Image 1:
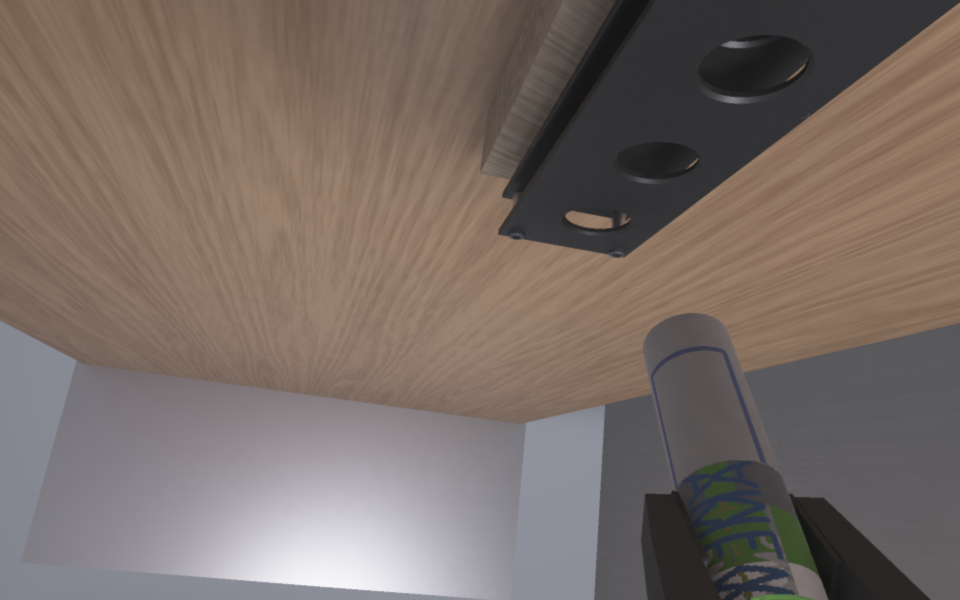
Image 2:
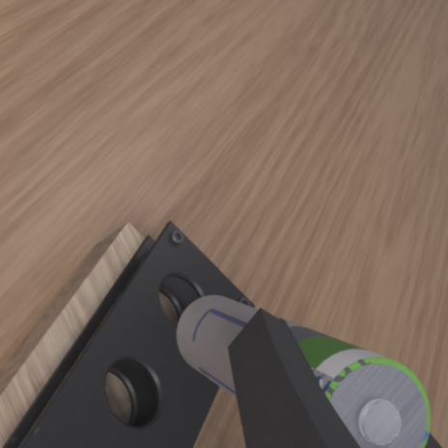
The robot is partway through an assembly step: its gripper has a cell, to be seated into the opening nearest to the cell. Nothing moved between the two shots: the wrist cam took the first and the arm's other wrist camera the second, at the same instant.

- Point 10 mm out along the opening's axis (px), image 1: (655,198)
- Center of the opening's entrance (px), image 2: (134,391)

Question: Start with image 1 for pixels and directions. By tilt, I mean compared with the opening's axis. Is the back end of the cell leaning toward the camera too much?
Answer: Yes
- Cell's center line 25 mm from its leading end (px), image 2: (254,355)
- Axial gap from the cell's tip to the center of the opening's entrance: 48.6 mm

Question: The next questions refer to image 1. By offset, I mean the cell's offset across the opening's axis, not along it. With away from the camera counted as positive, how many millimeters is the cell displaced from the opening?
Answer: 2.5 mm

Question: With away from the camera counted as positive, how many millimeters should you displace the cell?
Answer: -2.5 mm
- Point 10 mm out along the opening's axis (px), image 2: (152,384)
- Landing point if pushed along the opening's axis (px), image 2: (113,376)
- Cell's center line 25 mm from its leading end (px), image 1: (708,421)

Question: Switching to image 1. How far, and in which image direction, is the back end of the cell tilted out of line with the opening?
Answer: 11° to the right
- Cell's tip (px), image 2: (212,333)
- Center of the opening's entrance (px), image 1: (657,164)
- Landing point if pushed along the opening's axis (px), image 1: (689,167)
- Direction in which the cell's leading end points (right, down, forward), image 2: [-0.18, 0.06, 0.98]
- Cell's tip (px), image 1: (685,344)

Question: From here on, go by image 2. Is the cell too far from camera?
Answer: No

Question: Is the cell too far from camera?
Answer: No

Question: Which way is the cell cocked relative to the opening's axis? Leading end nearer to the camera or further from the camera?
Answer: Further

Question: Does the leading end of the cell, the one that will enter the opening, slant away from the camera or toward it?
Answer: away
